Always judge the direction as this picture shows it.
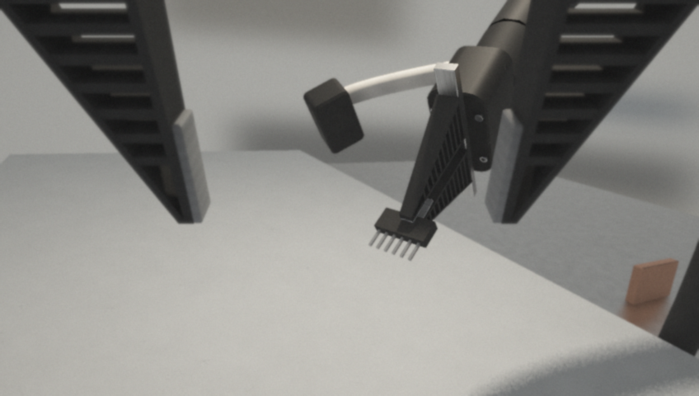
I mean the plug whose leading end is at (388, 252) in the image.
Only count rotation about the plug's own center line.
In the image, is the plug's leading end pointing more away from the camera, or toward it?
Toward
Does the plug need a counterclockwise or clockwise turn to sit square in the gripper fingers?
Clockwise
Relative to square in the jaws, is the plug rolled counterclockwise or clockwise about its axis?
Counterclockwise
